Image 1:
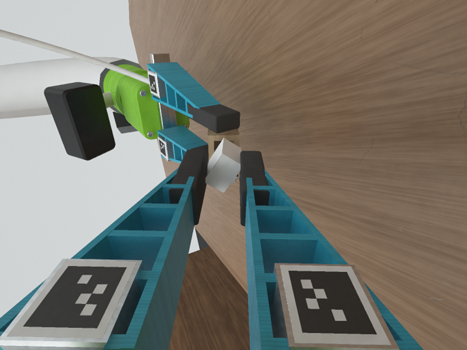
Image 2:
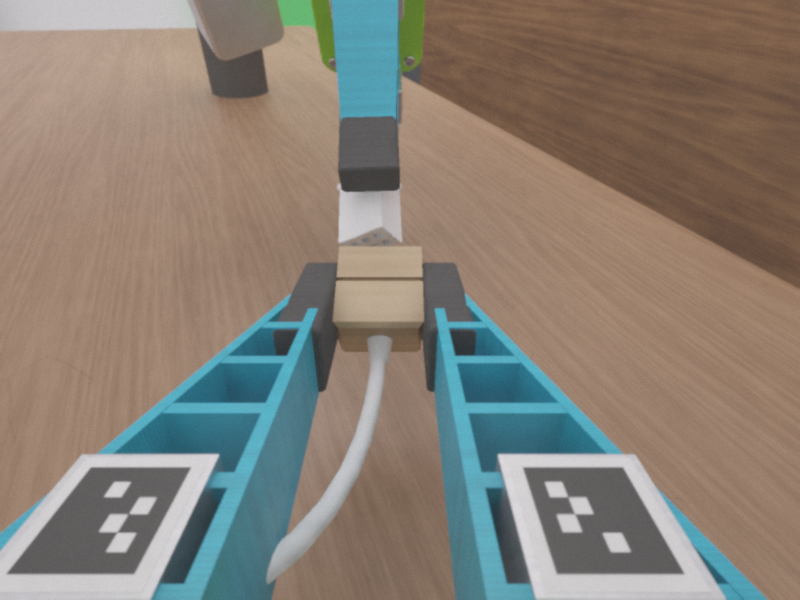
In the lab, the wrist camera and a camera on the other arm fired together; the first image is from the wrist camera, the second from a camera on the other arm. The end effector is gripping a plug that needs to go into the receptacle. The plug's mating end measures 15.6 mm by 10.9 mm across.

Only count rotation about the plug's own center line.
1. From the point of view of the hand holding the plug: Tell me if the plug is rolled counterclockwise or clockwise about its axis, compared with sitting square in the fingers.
Clockwise
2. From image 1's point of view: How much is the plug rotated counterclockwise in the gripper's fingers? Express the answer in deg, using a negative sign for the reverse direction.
-32
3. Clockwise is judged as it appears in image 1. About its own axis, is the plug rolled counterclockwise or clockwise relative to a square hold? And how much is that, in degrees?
32 deg clockwise
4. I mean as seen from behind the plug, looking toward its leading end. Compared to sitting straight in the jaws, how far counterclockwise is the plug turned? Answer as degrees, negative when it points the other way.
-32
